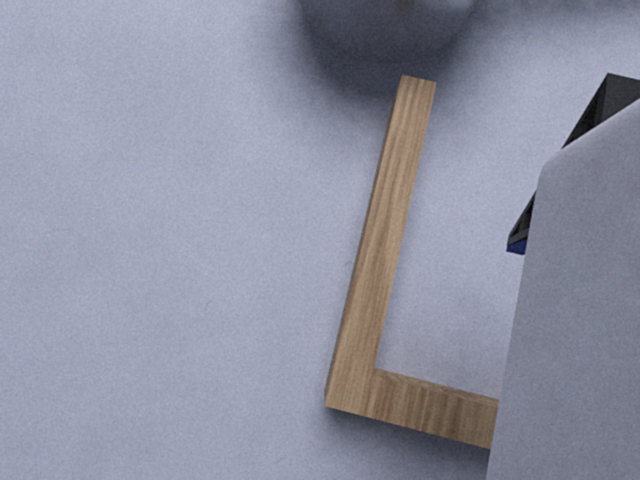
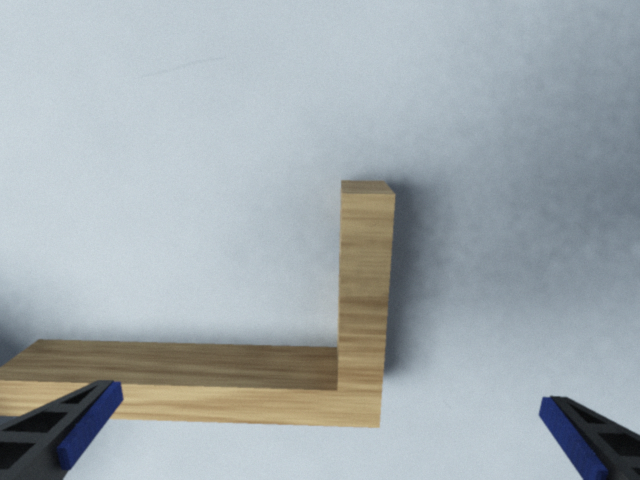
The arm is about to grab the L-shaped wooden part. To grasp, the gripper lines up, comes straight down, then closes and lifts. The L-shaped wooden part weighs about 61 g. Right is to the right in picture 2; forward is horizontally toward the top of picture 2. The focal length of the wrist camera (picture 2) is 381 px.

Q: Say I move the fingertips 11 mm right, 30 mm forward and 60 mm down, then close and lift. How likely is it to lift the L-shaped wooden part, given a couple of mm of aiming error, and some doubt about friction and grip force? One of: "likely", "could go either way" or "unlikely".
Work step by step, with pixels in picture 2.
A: Open fingertips: [224, 214] and [499, 220]
Their height above the table: 8 mm
Way in: clear.
The fingers overlap it by 21 mm from their tips.
Width at the pads: 15 mm
Once gripped, the pads press on it head-on.
Weight: about 61 g
Center of mass: [245, 350], 70 mm horizontally from the middle of where it's gripped
The pads can hold that.
Answer: likely
